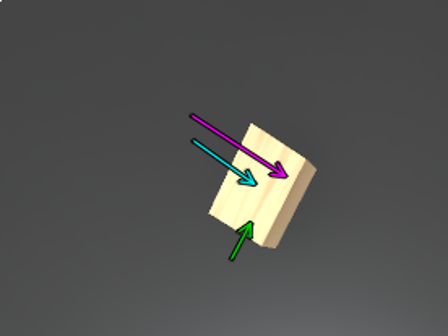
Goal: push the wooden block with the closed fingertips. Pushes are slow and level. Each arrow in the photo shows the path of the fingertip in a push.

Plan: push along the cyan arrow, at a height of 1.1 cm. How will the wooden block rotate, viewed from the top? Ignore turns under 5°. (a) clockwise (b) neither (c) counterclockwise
b
